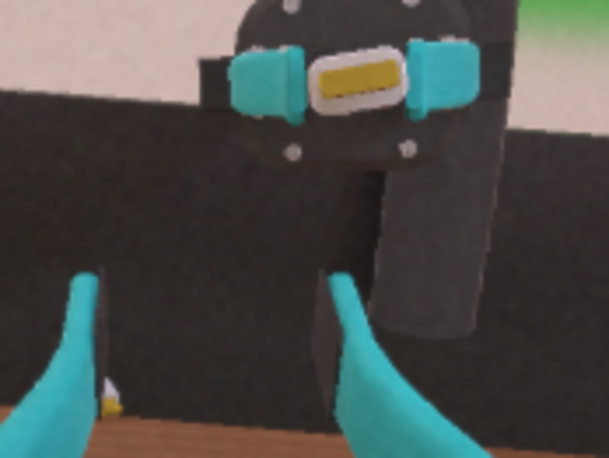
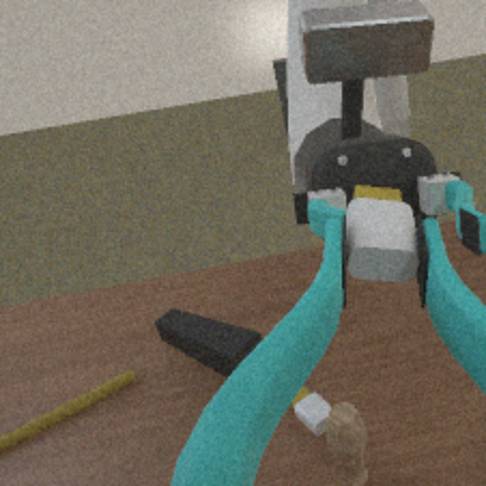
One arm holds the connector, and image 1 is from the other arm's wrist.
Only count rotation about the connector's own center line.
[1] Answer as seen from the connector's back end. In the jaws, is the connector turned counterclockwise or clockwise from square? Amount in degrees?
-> clockwise, 7.0°
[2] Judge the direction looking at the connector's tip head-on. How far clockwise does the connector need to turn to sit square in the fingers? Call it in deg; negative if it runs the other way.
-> 7.0
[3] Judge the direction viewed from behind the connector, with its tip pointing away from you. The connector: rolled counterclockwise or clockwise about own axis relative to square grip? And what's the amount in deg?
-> clockwise, 7.0°
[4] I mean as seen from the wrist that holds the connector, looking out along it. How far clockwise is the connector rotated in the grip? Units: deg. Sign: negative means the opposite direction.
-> 7.0
